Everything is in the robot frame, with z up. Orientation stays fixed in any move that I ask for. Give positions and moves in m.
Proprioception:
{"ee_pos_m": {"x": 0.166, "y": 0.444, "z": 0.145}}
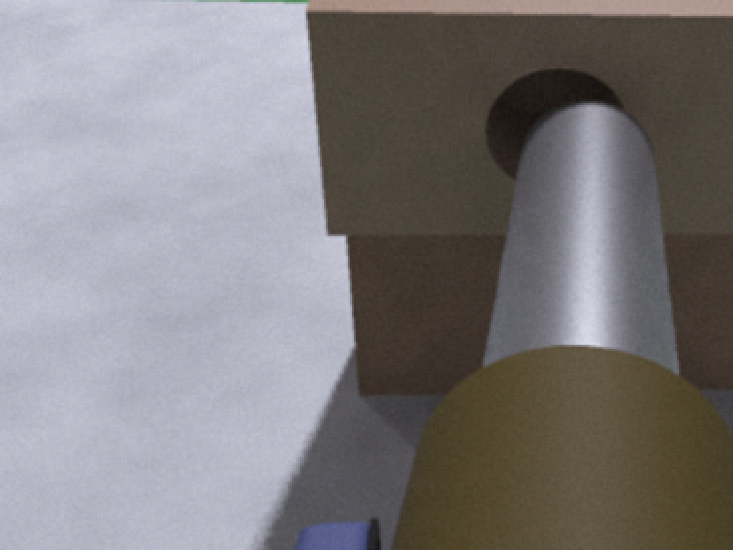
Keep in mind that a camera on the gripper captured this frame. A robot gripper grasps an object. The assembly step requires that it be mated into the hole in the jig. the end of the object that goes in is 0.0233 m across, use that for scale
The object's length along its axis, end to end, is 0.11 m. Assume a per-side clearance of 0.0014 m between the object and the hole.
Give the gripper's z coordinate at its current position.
0.145
